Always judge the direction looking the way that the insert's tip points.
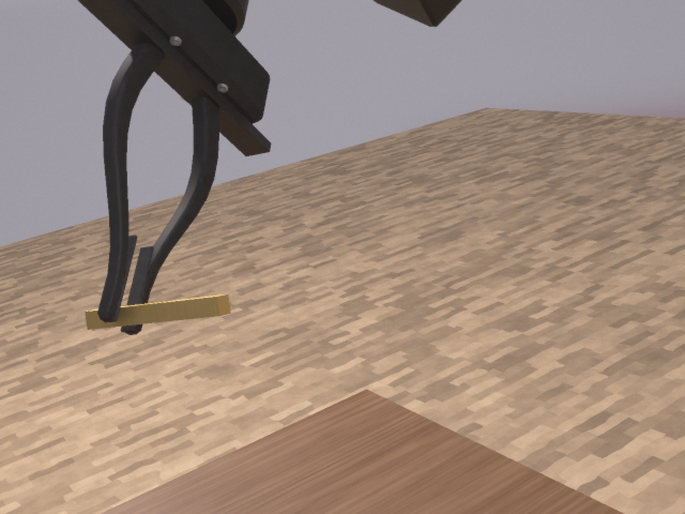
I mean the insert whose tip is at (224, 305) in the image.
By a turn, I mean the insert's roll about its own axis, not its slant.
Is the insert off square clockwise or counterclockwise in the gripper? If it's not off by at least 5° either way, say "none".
Clockwise
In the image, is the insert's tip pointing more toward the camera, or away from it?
Toward
